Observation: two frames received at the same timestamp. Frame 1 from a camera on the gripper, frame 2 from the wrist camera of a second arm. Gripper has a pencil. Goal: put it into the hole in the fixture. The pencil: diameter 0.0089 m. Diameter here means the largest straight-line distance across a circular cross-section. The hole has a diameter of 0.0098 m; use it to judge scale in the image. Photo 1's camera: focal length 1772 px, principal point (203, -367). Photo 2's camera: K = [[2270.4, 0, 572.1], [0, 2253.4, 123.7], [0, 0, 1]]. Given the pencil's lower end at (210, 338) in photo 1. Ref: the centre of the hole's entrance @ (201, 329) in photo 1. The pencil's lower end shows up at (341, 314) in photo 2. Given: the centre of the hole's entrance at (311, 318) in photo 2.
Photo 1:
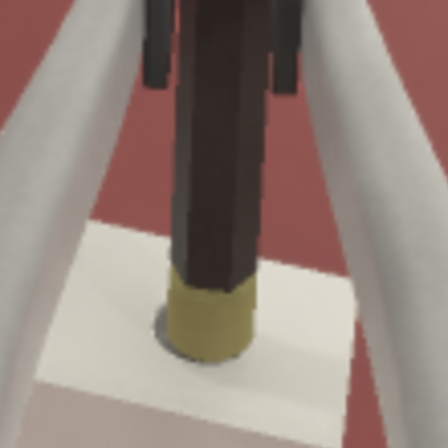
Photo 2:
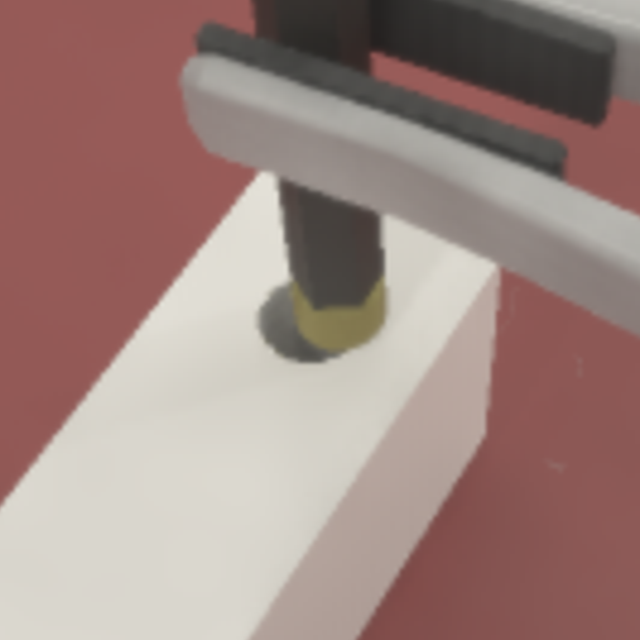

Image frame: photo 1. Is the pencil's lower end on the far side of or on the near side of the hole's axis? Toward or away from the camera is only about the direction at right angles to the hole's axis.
near side
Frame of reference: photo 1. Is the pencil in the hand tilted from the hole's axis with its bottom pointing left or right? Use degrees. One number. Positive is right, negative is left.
+6
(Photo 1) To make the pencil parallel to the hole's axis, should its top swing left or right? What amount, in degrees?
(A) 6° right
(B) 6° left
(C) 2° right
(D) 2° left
A
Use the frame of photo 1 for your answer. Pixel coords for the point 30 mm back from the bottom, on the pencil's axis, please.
(222, 78)
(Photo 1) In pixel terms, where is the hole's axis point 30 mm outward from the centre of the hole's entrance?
(246, 75)
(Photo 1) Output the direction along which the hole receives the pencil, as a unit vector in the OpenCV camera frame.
[-0.15, 0.94, 0.29]
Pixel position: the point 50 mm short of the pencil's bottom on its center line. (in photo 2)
(312, 26)
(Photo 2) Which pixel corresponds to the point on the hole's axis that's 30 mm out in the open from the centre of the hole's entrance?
(307, 132)
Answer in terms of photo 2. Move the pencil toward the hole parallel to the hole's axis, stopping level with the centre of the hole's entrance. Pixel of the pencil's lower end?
(341, 321)
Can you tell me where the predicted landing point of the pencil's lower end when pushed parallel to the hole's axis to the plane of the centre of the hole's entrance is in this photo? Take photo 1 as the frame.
(208, 349)
